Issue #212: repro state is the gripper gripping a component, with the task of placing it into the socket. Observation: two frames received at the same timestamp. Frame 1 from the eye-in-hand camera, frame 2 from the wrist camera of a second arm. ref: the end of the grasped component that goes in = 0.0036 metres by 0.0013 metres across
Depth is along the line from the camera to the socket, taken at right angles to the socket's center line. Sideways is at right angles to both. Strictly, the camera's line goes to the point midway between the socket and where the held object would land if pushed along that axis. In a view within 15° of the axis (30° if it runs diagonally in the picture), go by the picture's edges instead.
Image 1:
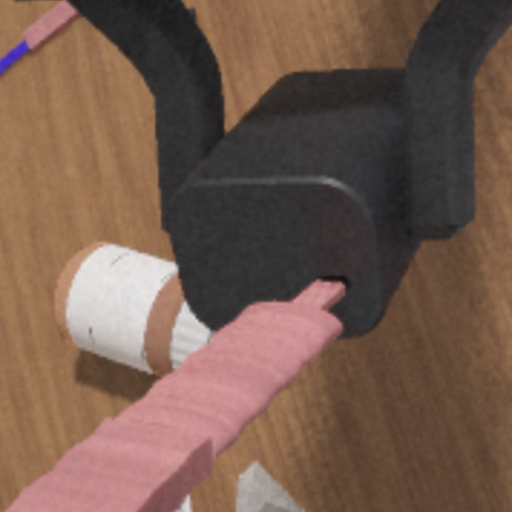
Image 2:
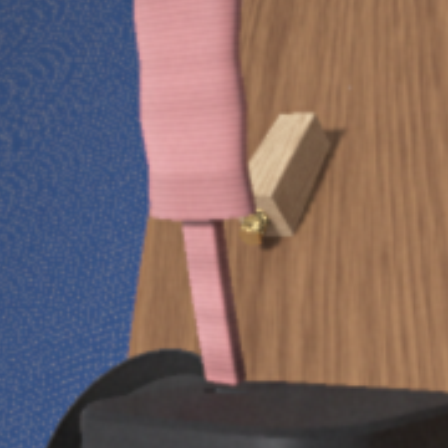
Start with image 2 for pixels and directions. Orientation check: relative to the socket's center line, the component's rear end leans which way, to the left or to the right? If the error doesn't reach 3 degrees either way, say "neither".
Left
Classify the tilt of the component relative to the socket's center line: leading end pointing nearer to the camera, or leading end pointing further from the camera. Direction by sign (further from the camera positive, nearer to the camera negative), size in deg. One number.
10
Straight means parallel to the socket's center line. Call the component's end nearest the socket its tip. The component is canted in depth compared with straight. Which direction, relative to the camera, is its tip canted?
Away from the camera
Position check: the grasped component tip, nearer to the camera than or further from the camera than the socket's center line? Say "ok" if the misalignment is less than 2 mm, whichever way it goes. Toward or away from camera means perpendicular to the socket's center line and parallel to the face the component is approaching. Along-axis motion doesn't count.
ok
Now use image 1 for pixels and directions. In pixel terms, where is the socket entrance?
(332, 283)
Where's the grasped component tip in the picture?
(330, 287)
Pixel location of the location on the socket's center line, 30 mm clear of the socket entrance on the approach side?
(239, 445)
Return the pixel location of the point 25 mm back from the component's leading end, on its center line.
(243, 366)
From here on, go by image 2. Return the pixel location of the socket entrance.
(226, 391)
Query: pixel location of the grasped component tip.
(226, 379)
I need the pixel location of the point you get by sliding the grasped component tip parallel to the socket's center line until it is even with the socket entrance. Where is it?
(227, 391)
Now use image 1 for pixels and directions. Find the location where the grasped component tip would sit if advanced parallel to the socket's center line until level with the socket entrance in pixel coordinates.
(332, 284)
